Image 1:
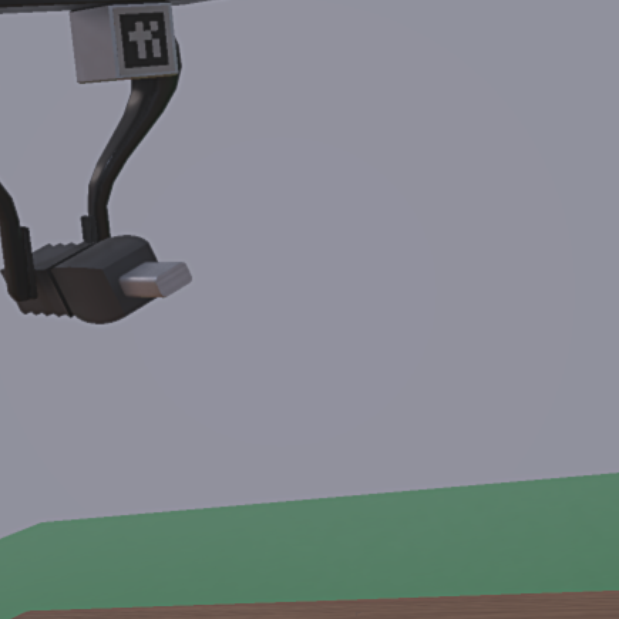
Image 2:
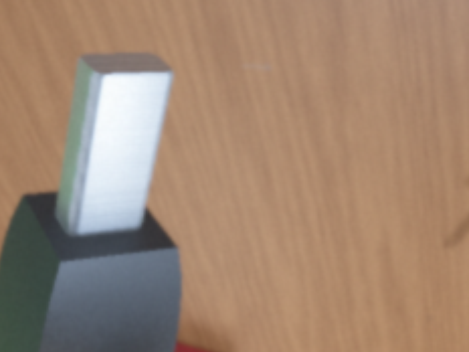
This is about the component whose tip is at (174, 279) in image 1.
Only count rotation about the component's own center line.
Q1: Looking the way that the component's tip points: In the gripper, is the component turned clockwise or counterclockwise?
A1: clockwise

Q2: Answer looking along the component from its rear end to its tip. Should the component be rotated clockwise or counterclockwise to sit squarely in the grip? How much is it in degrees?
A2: counterclockwise, 18 deg

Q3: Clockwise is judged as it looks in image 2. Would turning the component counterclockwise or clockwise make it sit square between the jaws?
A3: clockwise
